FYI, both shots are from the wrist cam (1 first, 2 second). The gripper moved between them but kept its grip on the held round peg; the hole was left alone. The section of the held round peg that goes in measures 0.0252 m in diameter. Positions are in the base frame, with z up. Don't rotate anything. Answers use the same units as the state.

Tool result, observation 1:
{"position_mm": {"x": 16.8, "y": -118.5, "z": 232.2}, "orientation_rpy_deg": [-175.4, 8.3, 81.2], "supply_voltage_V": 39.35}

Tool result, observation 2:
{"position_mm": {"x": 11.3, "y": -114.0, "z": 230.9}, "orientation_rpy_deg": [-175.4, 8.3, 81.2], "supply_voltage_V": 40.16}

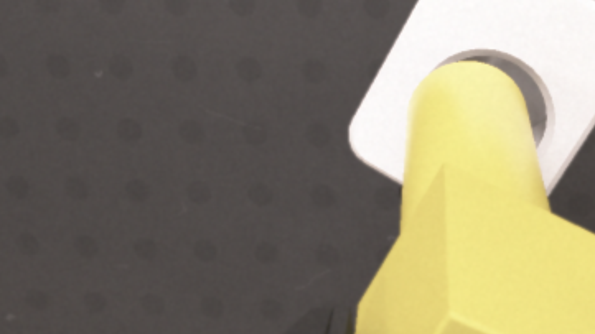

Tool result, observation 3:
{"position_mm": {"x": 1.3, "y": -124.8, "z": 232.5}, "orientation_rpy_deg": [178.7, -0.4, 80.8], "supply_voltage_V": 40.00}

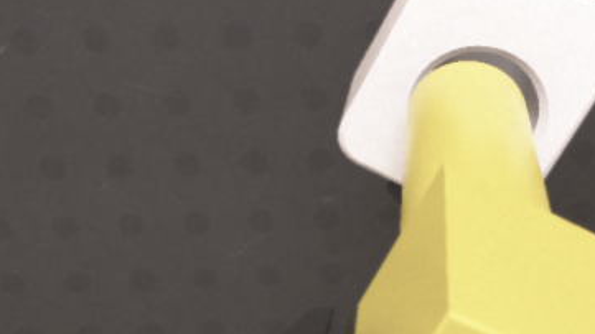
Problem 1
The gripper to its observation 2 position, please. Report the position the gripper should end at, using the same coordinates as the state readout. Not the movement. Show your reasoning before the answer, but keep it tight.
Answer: Now at {"x": 1.3, "y": -124.8, "z": 232.5}
Move by {"x": 10.0, "y": 10.8, "z": -1.6}
x: 1.3 + 10.0 = 11.3
y: -124.8 + 10.8 = -114.0
z: 232.5 - 1.6 = 230.9
So: {"x": 11.3, "y": -114.0, "z": 230.9}
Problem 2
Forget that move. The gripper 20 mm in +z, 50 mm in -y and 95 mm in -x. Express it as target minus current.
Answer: {"x": -95.0, "y": -50.0, "z": 20.0}
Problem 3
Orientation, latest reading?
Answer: [178.7, -0.4, 80.8]
